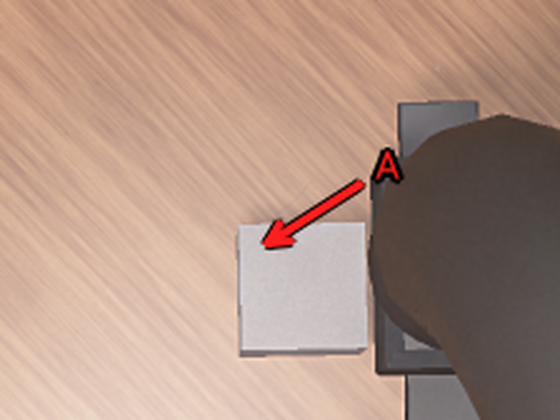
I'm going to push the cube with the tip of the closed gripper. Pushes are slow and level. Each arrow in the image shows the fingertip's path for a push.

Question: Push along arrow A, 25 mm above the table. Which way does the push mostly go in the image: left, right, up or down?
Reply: left

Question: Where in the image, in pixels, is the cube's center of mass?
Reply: (300, 291)

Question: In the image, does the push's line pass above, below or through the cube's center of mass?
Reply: Above it

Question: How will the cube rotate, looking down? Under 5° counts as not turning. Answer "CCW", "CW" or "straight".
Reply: CCW
